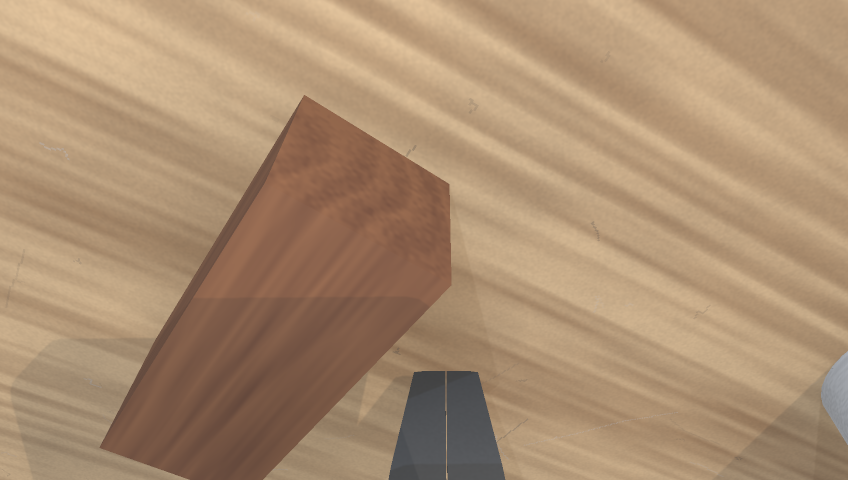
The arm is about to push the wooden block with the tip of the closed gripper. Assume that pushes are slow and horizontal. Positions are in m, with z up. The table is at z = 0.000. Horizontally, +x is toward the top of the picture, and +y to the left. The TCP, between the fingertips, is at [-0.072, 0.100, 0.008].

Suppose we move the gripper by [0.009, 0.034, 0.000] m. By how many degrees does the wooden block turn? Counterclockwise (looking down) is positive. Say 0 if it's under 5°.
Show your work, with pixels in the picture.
The push goes from [445, 377] to [280, 344].
In the picture, it goes mostly left.
The center of mass is at [270, 318]. Projected to the push's height, it's at [277, 297].
The push's line passes below the center of mass.
Pushing left, below the center of mass, turns it clockwise.
Answer: -26

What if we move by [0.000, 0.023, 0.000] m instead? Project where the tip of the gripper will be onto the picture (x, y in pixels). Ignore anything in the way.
[335, 375]

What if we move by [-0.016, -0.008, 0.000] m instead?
[481, 423]

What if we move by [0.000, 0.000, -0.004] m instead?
[445, 363]
